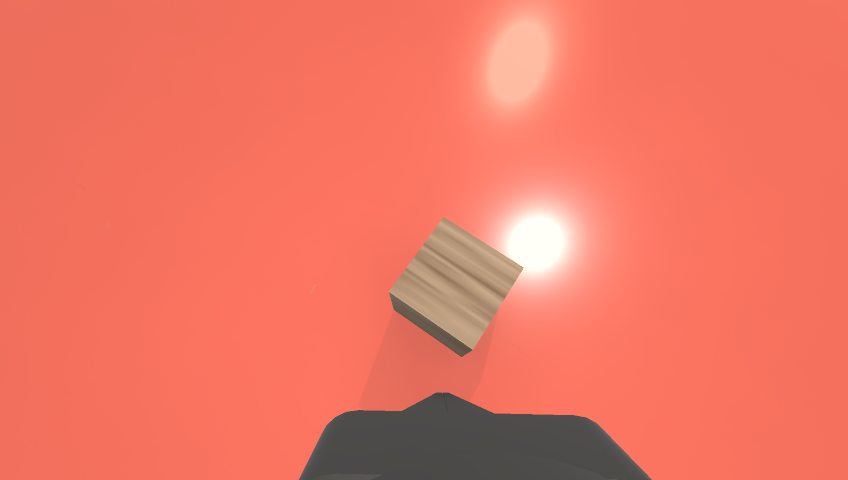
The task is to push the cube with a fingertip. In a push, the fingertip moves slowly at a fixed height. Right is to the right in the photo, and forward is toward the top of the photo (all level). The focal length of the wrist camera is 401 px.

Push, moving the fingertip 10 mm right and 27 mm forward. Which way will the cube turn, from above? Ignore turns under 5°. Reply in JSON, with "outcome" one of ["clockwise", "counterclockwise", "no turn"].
{"outcome": "counterclockwise"}

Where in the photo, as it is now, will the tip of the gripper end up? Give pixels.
(468, 327)

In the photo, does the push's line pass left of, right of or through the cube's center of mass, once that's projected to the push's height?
Right of it
